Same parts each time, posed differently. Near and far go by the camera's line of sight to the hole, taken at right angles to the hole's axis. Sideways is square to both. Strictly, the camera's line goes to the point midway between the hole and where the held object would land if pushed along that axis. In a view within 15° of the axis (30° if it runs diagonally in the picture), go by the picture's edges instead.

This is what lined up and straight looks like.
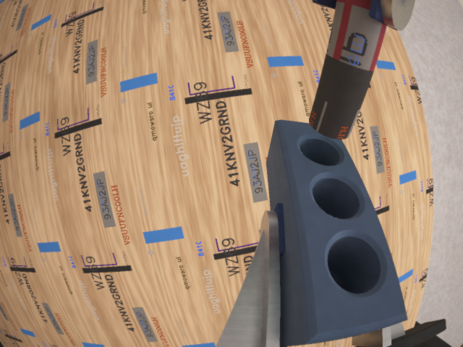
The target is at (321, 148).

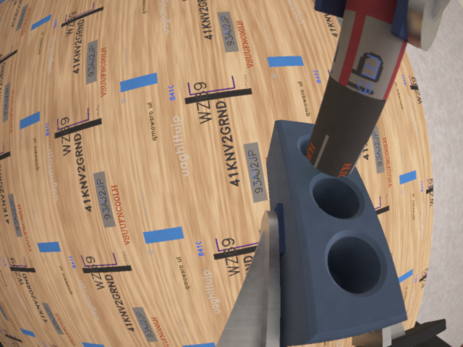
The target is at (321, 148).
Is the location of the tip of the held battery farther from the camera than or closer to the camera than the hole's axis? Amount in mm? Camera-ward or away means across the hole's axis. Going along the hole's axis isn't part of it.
closer, 17.5 mm
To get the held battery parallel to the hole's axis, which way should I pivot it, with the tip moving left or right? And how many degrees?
0°
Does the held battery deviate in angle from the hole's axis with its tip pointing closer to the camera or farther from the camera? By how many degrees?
0°
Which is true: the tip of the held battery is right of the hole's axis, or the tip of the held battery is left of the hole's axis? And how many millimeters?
right, 4.7 mm
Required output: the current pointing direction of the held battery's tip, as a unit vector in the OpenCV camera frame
[-0.06, 0.70, 0.71]
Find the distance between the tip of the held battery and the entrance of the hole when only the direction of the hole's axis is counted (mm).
8.6 mm

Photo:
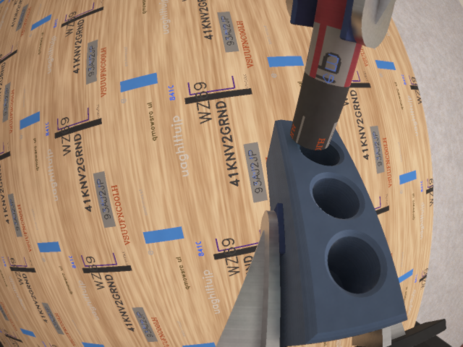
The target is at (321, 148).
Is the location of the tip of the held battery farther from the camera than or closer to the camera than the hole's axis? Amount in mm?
farther, 1.2 mm
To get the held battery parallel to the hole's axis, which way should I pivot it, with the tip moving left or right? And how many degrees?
0°
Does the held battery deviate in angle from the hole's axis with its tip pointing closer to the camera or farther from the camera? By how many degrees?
0°
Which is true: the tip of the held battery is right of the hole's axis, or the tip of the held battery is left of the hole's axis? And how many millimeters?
left, 6.5 mm
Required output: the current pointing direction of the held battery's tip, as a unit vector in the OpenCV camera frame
[-0.06, 0.71, 0.70]
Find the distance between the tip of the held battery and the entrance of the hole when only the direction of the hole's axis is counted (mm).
2.3 mm

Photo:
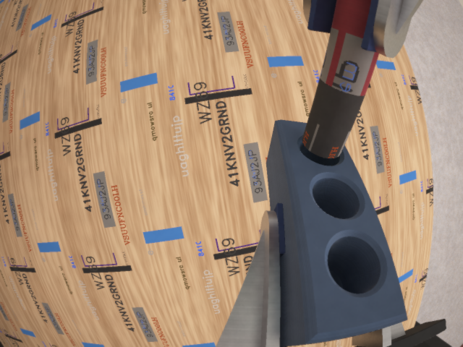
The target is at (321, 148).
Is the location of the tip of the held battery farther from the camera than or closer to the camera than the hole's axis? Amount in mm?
closer, 0.2 mm
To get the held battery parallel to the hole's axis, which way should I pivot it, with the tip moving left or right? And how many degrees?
0°
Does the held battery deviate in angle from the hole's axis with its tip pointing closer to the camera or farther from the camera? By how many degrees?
0°
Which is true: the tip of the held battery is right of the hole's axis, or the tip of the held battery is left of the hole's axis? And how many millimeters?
left, 0.4 mm
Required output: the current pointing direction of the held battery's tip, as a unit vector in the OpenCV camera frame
[-0.06, 0.71, 0.70]
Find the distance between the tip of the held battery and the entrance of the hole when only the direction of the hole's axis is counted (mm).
1.8 mm

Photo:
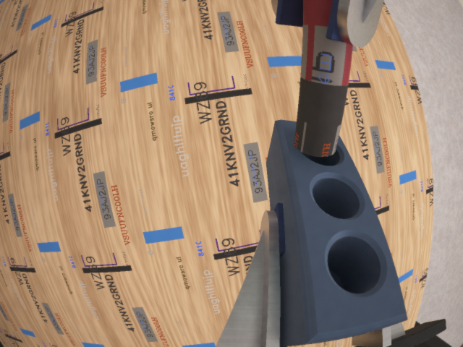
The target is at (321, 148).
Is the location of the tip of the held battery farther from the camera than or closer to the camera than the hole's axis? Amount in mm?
closer, 3.1 mm
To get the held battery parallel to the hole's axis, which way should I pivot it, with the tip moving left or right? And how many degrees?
left, 9°
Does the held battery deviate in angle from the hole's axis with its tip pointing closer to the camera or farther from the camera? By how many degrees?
closer, 4°
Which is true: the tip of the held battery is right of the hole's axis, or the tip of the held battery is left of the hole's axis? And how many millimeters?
left, 3.0 mm
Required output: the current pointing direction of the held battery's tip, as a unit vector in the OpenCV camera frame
[0.04, 0.80, 0.60]
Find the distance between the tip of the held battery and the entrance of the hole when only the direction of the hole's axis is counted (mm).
1.9 mm

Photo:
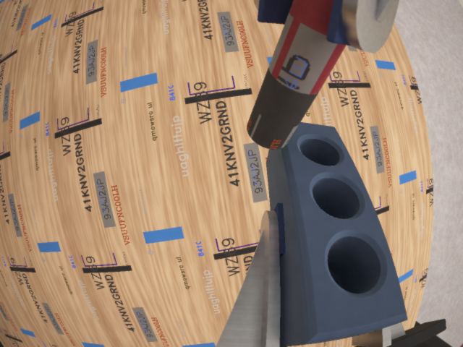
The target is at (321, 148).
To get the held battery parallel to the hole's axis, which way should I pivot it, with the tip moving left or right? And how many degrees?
right, 13°
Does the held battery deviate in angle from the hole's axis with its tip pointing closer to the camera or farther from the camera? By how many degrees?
farther, 11°
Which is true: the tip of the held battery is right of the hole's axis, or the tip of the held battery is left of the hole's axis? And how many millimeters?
left, 23.9 mm
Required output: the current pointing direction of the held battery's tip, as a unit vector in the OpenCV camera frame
[-0.20, 0.50, 0.84]
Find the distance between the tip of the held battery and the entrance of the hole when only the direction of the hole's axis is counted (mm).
4.4 mm

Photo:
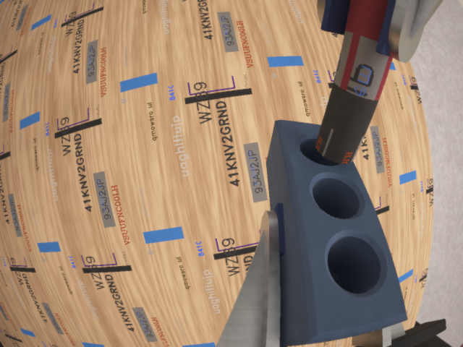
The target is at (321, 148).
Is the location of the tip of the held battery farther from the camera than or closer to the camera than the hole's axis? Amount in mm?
closer, 0.7 mm
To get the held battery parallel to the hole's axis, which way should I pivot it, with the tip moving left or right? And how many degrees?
left, 1°
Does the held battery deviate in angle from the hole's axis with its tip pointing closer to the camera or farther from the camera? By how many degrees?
0°
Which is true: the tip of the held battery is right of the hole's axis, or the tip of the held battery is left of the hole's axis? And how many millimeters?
right, 5.9 mm
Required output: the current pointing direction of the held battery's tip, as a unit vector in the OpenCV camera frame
[-0.04, 0.72, 0.69]
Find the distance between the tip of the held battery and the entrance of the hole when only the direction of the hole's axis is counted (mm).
2.5 mm

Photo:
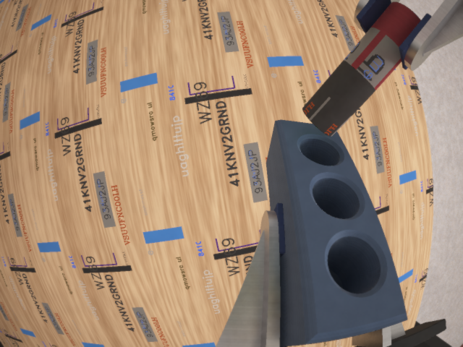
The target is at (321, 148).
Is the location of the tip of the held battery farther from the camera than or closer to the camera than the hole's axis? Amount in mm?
farther, 7.2 mm
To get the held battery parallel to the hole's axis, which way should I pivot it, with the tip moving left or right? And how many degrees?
right, 24°
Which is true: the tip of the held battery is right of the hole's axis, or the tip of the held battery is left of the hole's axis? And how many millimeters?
left, 5.7 mm
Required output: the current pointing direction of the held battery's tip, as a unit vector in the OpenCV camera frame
[-0.50, 0.61, 0.62]
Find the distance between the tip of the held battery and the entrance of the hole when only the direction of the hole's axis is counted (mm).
8.0 mm
